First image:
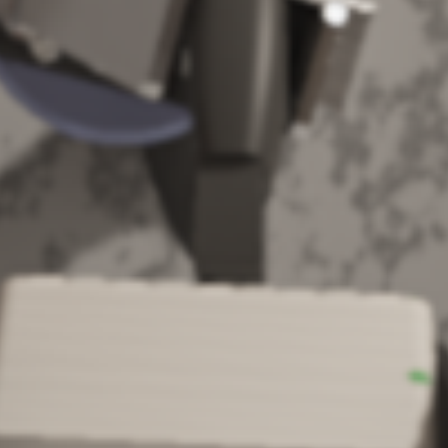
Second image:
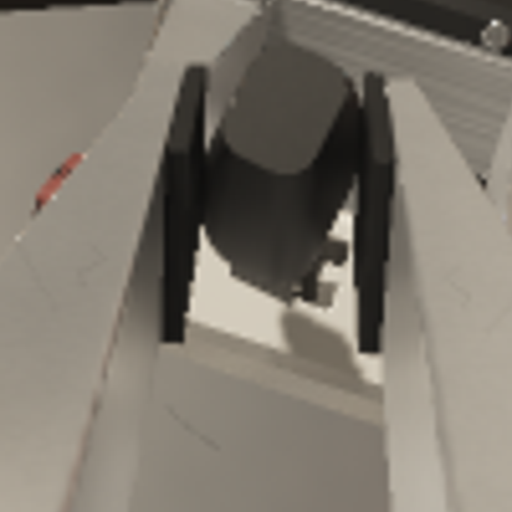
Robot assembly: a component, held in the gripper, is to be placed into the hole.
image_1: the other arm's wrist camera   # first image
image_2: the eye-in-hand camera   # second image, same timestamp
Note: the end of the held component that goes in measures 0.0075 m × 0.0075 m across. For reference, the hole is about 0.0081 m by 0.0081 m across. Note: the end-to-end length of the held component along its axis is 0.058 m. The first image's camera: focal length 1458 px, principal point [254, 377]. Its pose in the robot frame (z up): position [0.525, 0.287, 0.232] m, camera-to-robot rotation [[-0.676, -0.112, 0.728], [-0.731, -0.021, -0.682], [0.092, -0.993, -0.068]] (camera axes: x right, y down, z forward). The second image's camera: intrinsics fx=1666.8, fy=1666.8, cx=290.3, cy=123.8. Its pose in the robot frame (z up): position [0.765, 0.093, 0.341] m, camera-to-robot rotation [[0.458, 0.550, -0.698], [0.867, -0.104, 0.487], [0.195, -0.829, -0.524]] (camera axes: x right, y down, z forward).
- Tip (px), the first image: [229, 286]
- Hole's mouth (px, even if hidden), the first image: [197, 325]
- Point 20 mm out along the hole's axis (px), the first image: [205, 189]
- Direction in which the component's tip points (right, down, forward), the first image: [-0.02, 0.79, -0.61]
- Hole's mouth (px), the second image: [308, 266]
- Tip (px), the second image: [276, 262]
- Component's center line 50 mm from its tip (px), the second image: [283, 137]
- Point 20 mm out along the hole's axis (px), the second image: [313, 226]
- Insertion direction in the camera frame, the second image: [-0.02, 0.29, 0.96]
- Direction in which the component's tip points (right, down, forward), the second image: [-0.02, 0.29, 0.96]
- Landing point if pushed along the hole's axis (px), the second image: [275, 276]
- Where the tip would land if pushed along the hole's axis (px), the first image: [226, 341]

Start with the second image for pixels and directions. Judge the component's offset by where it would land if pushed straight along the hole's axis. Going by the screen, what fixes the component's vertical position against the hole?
Bring it higher

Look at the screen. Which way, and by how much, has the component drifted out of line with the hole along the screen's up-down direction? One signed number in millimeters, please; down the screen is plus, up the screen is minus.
+1.3 mm

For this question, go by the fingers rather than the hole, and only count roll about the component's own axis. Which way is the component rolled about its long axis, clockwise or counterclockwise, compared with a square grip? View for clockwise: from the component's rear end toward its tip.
Clockwise

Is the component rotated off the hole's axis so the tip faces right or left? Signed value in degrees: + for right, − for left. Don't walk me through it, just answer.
0

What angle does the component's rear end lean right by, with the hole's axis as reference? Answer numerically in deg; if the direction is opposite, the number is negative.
0

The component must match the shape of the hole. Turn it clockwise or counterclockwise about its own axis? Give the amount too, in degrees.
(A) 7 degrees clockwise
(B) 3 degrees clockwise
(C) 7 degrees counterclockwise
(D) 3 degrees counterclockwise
C

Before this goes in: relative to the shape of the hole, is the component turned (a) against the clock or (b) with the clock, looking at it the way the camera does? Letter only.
b

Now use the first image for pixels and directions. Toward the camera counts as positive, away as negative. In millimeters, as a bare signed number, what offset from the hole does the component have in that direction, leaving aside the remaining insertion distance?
-2.4
